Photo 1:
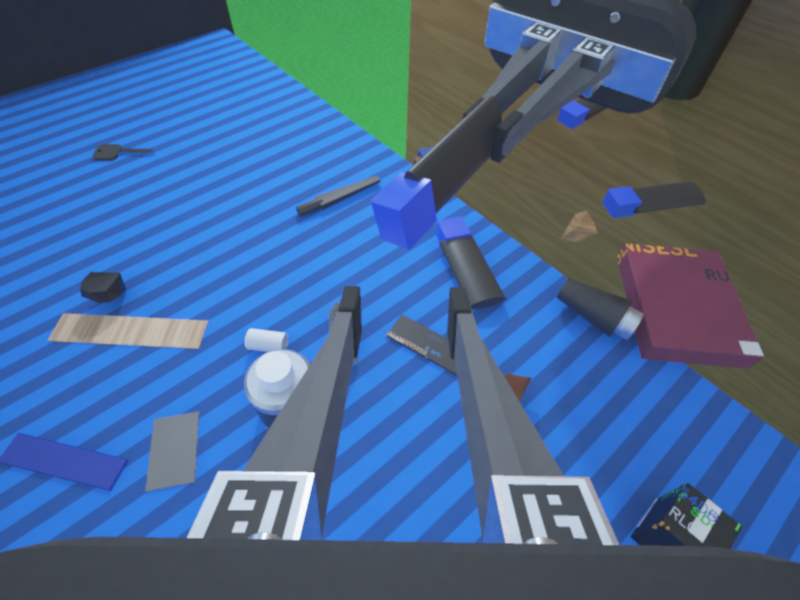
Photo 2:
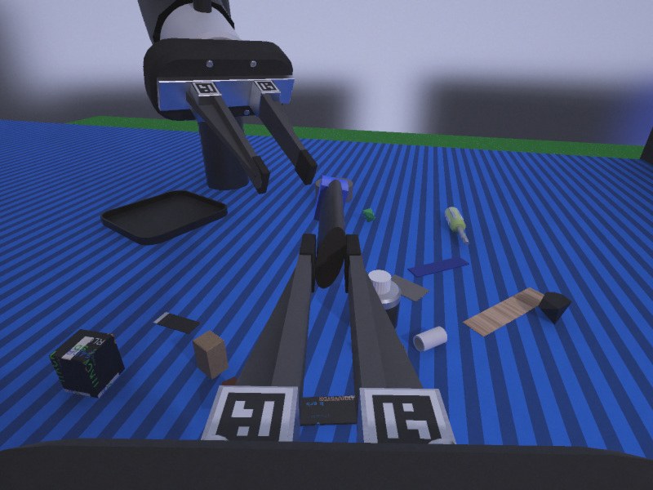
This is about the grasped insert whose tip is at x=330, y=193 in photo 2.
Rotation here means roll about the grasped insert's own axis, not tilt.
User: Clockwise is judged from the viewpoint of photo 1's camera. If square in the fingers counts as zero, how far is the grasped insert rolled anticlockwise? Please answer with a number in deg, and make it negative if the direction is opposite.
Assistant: 13
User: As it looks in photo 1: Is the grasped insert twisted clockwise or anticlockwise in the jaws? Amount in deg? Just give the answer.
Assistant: 13 deg anticlockwise
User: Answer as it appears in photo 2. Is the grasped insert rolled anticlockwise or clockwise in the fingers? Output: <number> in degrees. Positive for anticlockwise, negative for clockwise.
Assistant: -13
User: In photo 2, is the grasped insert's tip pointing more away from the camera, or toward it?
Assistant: away
